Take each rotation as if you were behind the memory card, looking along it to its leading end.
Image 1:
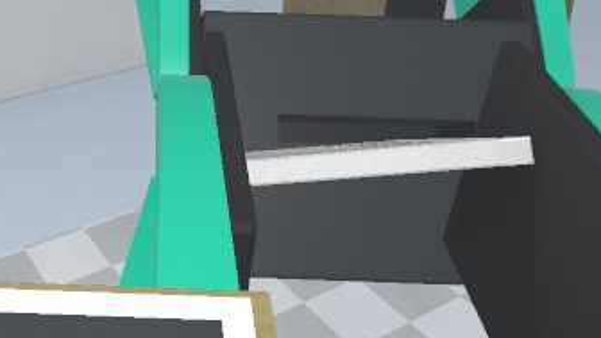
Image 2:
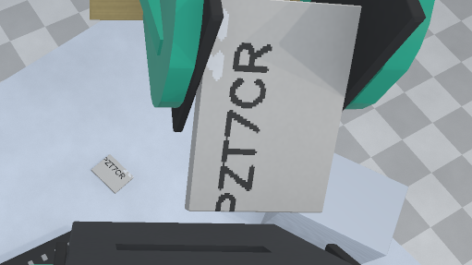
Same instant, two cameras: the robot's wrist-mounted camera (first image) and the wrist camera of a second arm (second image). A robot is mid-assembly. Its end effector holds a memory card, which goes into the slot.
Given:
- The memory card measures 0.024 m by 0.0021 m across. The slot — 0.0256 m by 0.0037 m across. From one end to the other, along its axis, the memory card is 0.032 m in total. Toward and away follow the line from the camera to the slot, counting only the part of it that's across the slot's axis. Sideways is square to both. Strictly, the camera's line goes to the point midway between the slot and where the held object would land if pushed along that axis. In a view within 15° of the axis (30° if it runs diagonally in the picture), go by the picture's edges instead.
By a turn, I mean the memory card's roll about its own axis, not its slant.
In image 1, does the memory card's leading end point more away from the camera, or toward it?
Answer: away
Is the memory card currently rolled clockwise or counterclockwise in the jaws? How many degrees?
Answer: counterclockwise, 6.6 degrees
